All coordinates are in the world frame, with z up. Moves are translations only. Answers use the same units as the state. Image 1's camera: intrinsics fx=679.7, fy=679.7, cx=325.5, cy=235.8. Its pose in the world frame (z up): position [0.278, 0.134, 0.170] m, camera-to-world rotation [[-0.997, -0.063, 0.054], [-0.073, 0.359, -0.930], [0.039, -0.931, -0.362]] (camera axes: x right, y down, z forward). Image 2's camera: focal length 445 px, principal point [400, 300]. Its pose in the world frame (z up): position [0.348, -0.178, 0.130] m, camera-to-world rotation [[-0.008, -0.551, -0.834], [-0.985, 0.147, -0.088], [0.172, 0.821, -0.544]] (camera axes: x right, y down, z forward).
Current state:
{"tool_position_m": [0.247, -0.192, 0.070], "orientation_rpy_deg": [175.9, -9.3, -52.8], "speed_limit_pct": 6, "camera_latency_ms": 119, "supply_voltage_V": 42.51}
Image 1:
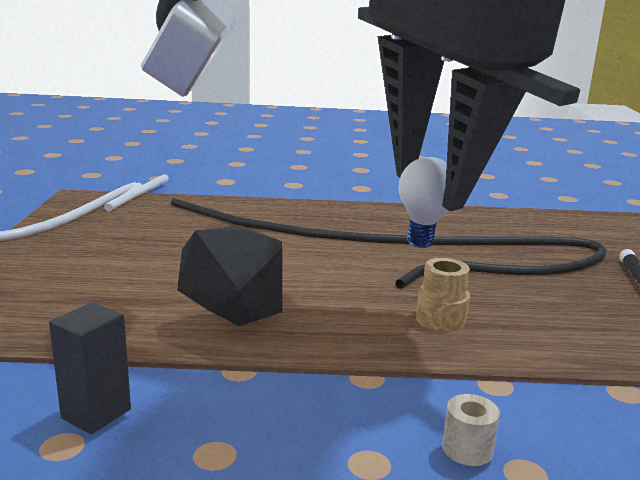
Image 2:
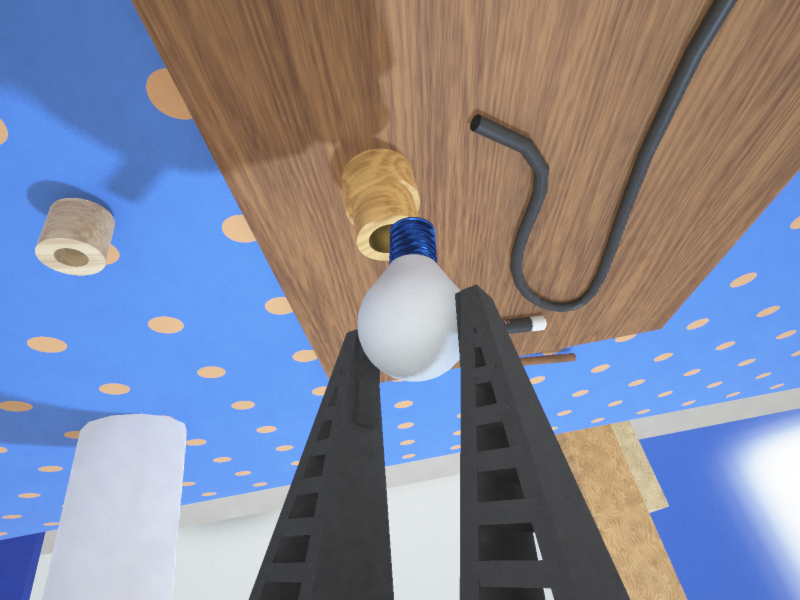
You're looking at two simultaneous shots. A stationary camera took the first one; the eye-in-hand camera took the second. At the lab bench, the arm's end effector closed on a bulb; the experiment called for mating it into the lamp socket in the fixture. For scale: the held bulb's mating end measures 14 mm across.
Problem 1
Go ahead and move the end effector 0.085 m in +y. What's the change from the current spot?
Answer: [0.000, 0.085, 0.000]
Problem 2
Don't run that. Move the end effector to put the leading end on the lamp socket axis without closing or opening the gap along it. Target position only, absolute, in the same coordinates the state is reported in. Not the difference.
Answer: [0.232, -0.187, 0.070]
